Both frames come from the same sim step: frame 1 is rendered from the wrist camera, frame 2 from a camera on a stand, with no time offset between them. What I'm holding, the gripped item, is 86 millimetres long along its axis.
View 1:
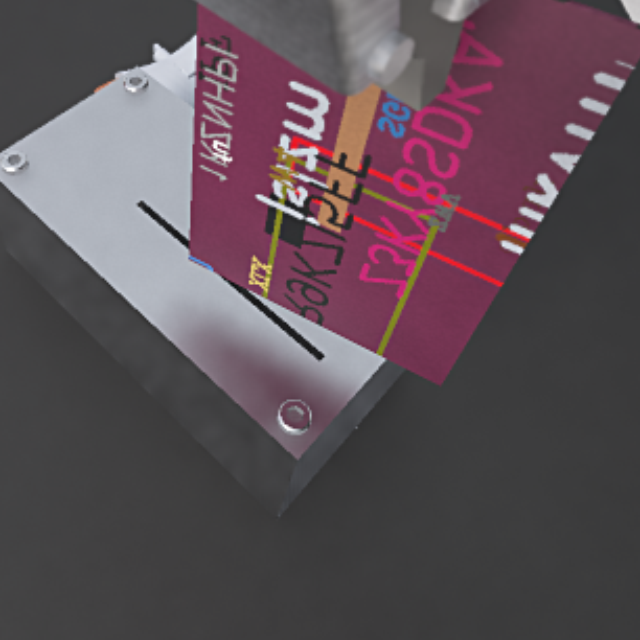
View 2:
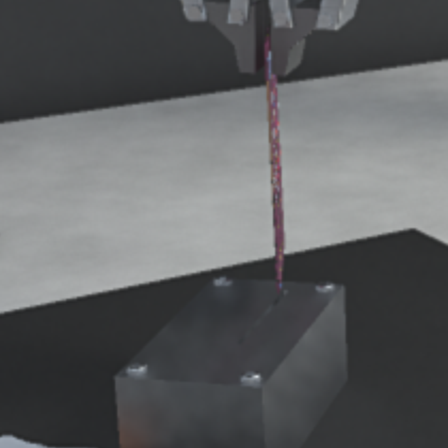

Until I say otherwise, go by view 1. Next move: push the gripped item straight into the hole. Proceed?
Not yet. Twist the gripped item 14.9° clockwise, as seen from its upper end. Shift the gripped item 19 mm left and 12 mm to the far side. Then slide it straight in.

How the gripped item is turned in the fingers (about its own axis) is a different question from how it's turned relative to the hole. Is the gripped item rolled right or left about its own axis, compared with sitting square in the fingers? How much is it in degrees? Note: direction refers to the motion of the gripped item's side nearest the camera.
15.8° right
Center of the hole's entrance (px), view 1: (224, 275)
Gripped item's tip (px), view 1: (309, 318)
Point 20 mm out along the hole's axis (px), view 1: (230, 221)
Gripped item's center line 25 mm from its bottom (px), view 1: (328, 246)
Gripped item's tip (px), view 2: (281, 268)
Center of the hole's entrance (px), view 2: (263, 316)
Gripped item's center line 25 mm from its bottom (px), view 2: (277, 200)
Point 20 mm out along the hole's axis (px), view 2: (260, 261)
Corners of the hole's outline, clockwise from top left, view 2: (283, 290), (287, 291), (241, 344), (236, 343)
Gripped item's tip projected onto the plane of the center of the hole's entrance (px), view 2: (282, 295)
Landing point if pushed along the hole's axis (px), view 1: (302, 342)
